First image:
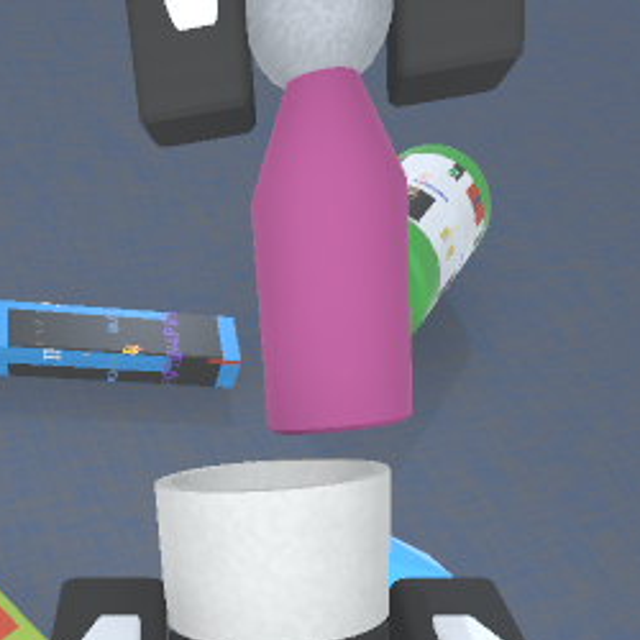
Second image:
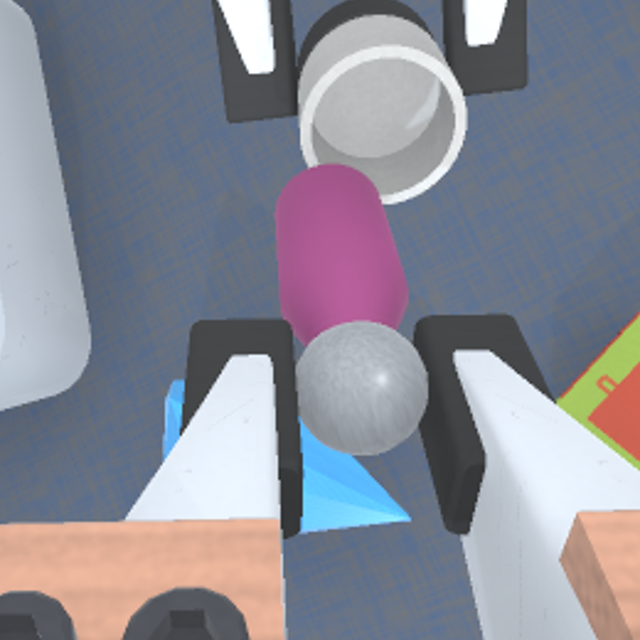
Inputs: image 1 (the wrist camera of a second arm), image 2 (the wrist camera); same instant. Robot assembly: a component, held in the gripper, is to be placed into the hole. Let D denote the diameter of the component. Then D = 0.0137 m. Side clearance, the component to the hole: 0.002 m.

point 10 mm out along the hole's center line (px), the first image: (264, 353)
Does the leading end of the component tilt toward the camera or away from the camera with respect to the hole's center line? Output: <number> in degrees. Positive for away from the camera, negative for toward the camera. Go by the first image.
+0.9
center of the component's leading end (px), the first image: (339, 425)
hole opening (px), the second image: (382, 130)
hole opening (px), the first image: (270, 473)
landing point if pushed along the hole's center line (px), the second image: (326, 201)
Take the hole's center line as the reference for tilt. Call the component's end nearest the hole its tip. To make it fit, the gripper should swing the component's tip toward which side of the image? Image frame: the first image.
Left
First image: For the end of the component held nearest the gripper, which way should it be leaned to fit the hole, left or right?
right
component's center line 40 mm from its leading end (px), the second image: (368, 433)
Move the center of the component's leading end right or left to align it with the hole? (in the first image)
left
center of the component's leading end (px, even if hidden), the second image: (328, 212)
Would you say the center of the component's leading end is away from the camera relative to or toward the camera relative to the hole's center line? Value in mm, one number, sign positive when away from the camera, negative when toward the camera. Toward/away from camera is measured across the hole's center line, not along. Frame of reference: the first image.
+9.6
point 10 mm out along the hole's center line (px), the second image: (392, 166)
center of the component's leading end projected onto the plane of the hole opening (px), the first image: (339, 456)
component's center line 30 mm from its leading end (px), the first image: (320, 65)
